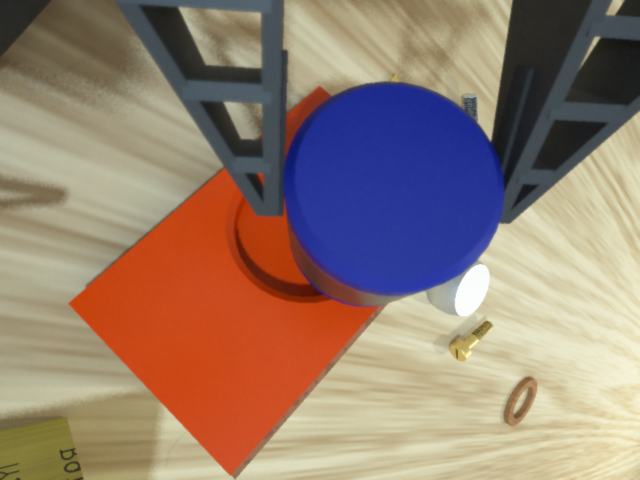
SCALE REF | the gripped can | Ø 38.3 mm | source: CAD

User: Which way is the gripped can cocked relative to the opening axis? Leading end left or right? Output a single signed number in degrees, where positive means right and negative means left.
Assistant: 0
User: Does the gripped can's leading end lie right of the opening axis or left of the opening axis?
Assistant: right
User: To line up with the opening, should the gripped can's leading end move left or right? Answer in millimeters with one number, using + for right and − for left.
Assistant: -15.0
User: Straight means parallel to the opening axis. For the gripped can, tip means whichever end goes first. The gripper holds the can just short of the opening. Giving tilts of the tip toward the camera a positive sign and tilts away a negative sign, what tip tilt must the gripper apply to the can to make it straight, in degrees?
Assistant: +6°
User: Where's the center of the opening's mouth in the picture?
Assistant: (306, 223)
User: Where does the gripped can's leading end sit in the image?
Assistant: (362, 233)
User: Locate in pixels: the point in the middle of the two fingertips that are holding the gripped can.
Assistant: (384, 214)
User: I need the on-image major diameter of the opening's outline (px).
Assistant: 144 px
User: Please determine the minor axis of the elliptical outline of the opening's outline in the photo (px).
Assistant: 135 px
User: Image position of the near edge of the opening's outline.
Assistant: (282, 291)
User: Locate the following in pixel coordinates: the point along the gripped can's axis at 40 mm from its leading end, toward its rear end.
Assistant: (396, 178)
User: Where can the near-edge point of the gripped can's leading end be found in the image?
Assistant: (342, 295)
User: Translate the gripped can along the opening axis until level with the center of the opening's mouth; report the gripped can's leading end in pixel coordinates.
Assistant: (359, 239)
